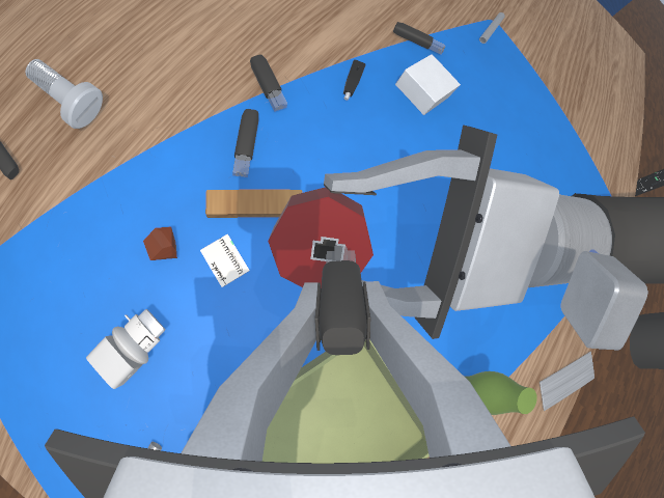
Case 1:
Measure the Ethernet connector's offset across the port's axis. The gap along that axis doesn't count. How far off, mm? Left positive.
-6 mm
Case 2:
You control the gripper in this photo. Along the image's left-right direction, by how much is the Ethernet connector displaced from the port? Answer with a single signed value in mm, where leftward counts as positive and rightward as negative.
-6 mm
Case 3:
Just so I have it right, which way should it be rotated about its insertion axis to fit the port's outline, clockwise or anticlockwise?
Clockwise
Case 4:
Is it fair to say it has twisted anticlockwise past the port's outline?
Yes
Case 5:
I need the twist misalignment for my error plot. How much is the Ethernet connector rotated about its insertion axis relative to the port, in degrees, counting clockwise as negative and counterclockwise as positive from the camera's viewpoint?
10°
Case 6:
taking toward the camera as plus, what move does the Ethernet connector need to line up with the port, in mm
-1 mm
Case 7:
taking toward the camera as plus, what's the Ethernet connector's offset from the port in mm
+1 mm
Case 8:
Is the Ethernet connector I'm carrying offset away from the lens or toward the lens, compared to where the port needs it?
It's offset toward the lens.
